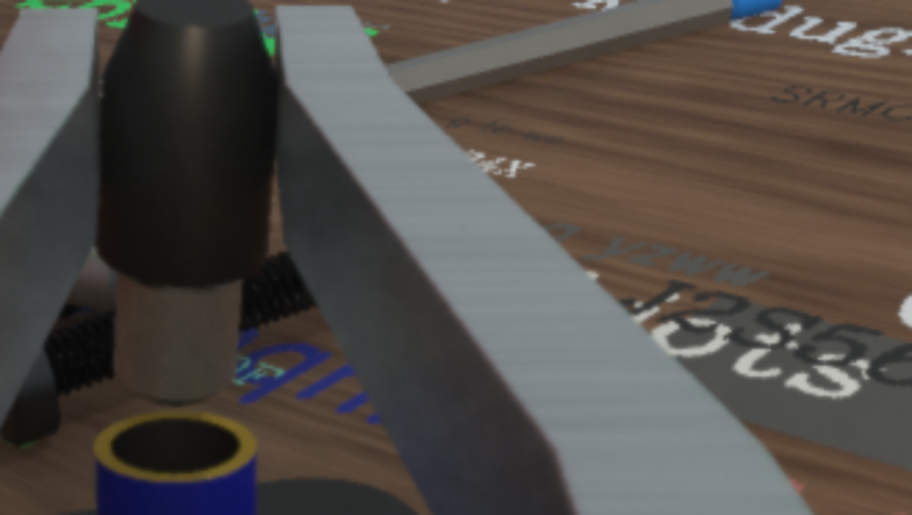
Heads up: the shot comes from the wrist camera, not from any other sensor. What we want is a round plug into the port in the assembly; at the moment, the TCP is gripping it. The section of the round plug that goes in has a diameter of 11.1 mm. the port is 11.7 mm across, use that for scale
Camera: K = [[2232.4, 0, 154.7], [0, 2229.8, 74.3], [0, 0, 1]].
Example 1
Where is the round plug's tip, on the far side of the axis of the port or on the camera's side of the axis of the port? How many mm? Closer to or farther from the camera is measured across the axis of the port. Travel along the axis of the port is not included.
far side, 5 mm

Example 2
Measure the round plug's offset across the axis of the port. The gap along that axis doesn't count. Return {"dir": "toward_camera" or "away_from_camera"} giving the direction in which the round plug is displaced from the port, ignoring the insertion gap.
{"dir": "away_from_camera"}

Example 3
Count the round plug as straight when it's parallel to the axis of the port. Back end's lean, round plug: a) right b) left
a

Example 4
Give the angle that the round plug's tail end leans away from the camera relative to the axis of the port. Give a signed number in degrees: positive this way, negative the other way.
-6

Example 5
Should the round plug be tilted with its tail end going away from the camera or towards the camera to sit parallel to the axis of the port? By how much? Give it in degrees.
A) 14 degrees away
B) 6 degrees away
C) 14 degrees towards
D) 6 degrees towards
B
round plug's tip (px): x=173, y=384
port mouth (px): x=175, y=445
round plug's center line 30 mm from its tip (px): x=190, y=81
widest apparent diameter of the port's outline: 130 px
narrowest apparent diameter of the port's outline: 56 px
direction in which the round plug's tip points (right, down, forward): [-0.04, 0.92, 0.38]
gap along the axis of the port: 4 mm
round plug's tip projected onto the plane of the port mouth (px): x=174, y=420
